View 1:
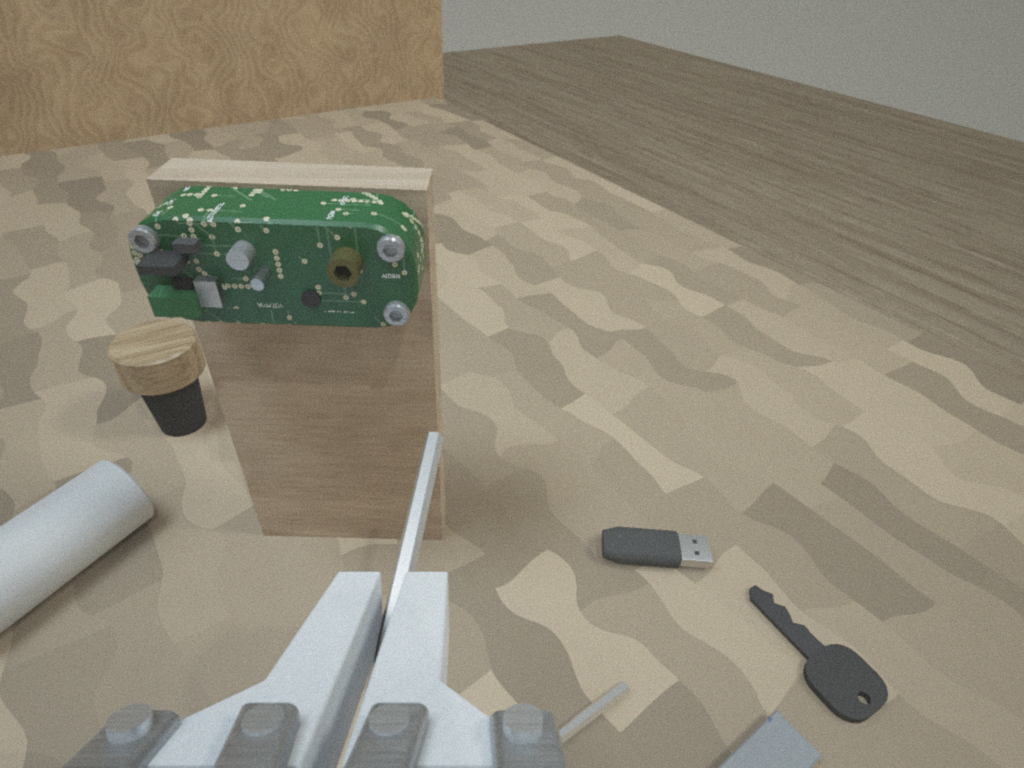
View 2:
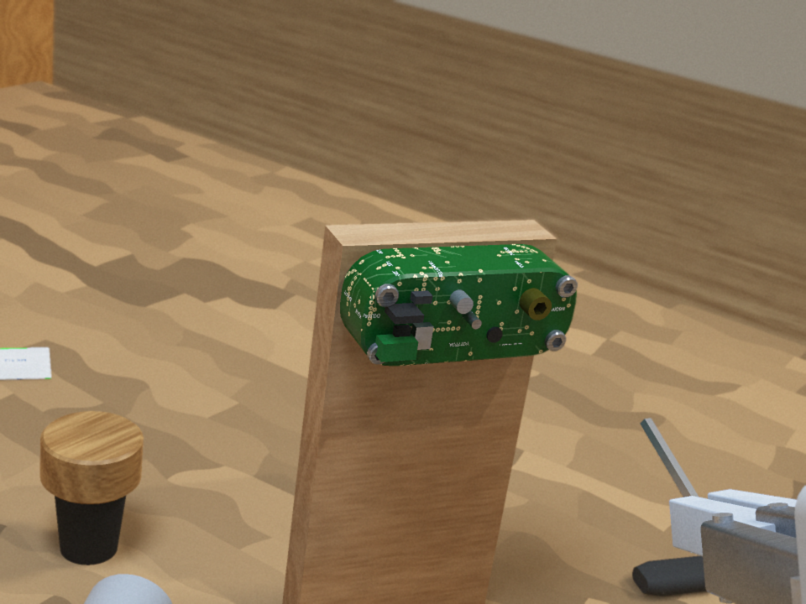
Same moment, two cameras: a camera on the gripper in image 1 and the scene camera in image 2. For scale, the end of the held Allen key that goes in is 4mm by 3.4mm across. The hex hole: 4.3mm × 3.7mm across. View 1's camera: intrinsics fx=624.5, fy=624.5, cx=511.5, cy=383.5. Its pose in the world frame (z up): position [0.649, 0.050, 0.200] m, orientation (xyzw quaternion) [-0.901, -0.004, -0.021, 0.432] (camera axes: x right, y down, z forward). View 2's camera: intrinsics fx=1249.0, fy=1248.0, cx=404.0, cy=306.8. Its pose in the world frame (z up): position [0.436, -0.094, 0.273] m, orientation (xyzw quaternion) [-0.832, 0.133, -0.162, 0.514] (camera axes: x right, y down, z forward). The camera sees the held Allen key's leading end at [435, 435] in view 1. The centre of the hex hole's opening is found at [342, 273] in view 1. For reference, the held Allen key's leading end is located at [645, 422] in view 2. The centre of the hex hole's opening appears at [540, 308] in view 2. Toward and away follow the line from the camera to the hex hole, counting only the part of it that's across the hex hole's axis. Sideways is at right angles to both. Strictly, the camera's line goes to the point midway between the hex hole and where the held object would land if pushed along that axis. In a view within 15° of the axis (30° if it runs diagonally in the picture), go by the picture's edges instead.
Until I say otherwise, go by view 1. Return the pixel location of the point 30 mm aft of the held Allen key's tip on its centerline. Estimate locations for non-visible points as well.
[405, 567]

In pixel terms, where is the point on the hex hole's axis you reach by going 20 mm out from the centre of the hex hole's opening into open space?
[321, 321]

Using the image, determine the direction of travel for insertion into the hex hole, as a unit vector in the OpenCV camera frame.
[0.00, -0.63, 0.78]

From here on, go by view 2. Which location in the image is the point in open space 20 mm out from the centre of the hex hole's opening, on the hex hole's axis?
[574, 340]

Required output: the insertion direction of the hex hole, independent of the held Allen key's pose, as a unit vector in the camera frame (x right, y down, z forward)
[-0.38, -0.44, 0.82]

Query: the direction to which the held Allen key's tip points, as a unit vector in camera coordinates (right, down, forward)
[-0.26, -0.60, 0.76]

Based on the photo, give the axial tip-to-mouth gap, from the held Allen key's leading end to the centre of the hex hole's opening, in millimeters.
28.8 mm

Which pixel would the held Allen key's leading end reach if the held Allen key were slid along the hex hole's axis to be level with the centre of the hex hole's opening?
[594, 372]

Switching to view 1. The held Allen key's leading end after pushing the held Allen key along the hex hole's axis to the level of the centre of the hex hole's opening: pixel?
[446, 356]

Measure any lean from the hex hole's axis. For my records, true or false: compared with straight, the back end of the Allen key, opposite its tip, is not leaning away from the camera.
False

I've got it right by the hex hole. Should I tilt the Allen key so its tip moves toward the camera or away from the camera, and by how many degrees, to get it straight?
Tip away from the camera, 12.0°

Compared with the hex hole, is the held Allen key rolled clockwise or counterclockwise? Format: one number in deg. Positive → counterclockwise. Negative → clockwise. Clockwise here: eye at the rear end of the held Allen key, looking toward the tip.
2.4

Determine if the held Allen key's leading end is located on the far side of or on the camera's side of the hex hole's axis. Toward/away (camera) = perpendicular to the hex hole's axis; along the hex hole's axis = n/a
far side
